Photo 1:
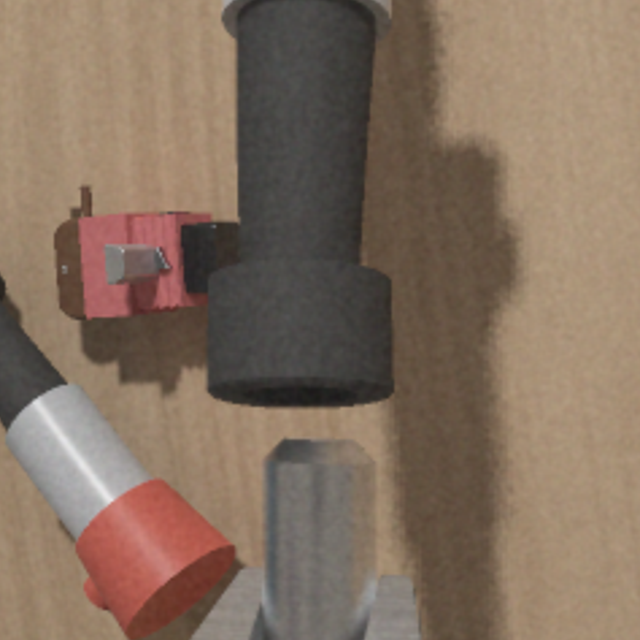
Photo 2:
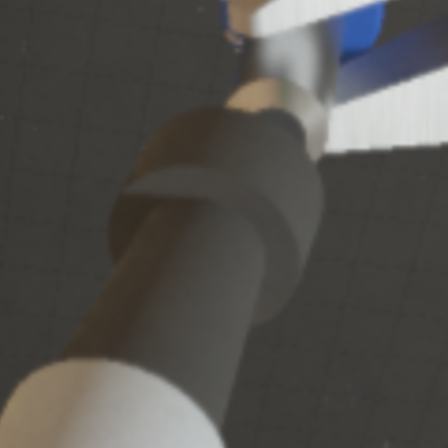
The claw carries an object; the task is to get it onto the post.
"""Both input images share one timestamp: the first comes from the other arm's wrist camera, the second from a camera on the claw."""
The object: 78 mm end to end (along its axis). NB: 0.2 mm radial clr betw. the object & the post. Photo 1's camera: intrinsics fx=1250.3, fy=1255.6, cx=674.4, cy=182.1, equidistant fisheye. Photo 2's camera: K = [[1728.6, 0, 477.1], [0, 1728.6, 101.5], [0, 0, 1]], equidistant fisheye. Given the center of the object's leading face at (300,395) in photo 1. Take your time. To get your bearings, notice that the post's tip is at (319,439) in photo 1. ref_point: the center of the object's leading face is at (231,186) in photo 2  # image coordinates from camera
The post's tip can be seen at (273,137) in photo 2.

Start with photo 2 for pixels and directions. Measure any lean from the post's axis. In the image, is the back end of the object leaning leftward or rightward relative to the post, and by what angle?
Leftward, 6°

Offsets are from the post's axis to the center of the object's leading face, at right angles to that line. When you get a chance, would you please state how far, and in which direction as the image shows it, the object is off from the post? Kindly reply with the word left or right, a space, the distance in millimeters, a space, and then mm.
left 2.8 mm

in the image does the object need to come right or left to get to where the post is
right

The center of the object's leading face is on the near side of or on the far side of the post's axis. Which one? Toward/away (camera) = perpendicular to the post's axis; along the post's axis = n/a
far side

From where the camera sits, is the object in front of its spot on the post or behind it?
behind

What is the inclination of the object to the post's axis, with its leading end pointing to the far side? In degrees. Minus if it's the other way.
-6

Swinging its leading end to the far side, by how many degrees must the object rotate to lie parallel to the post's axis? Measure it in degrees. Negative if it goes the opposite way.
6
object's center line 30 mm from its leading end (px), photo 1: (303,96)
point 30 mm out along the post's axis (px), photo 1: (331,111)
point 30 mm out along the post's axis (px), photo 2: (238,304)
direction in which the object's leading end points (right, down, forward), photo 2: [0.12, -0.49, 0.86]
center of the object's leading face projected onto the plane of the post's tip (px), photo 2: (236,167)
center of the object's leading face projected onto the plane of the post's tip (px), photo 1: (299,437)

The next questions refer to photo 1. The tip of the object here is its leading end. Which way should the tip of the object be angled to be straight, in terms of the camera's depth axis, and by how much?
Away from the camera, 9°

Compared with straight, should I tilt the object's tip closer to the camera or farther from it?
Farther from the camera.

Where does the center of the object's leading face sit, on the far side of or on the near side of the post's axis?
far side
